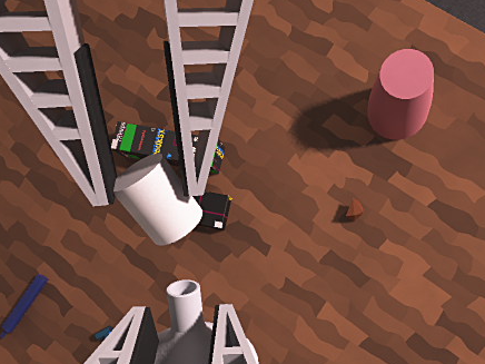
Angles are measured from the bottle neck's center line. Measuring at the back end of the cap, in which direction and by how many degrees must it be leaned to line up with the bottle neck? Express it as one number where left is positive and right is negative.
-28°
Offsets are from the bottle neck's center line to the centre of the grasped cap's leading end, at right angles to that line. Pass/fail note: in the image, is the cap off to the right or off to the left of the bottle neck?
Off to the right
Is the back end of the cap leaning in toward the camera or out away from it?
toward
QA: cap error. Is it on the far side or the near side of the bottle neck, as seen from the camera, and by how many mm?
Far side, 3.1 mm
